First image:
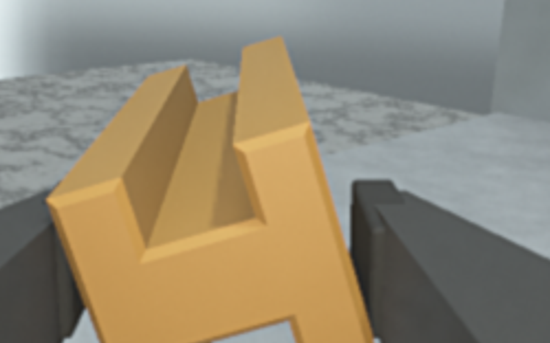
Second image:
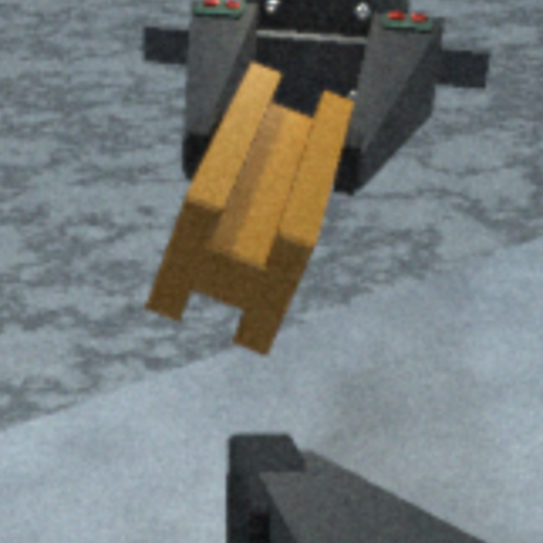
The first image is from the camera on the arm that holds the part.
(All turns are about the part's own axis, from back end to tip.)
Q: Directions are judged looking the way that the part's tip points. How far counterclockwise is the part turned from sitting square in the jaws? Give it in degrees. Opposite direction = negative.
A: 17
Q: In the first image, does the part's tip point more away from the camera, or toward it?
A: Away
